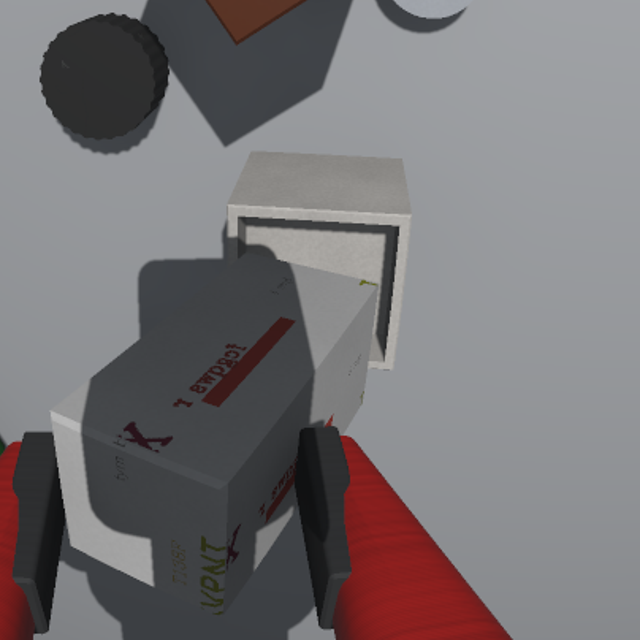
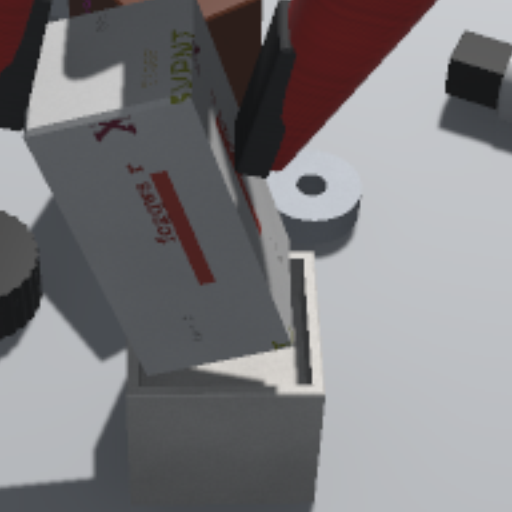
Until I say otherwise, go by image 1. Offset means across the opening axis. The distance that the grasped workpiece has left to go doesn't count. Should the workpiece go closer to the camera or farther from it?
Closer

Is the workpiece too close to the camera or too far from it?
Too far

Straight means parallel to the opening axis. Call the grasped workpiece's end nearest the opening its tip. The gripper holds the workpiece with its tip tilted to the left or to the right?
The tip is tilted to the right.

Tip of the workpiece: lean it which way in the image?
Left

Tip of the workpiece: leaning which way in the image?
Right
